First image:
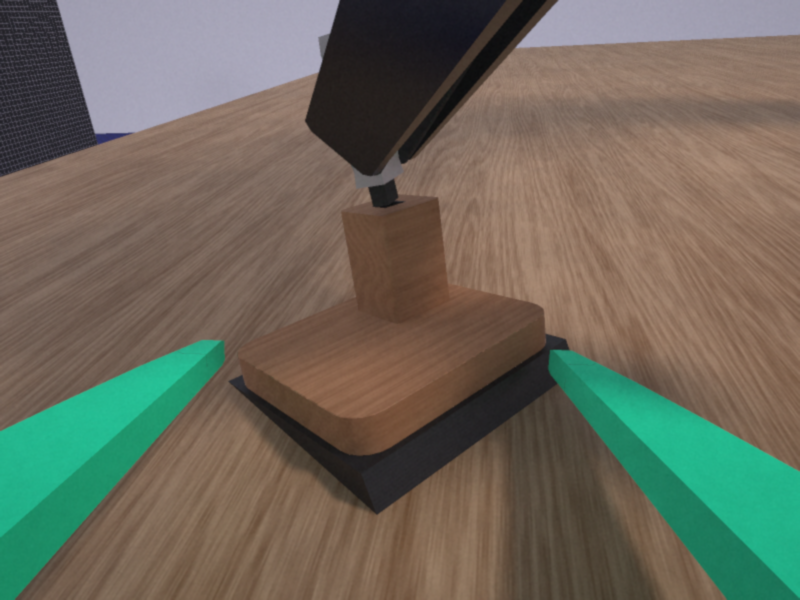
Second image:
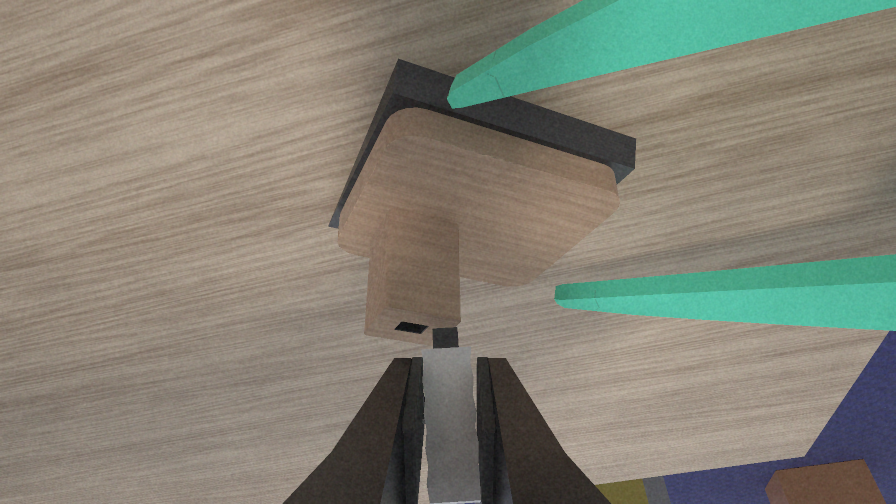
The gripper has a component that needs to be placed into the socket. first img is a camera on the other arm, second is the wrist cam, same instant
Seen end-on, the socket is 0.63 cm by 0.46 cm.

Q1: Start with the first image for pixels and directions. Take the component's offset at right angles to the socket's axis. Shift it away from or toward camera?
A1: Away
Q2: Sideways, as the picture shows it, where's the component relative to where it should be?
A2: Too far left
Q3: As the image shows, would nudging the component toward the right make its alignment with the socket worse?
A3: No
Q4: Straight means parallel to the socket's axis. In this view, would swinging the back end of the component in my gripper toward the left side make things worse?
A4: Yes
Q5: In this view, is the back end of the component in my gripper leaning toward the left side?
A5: Yes
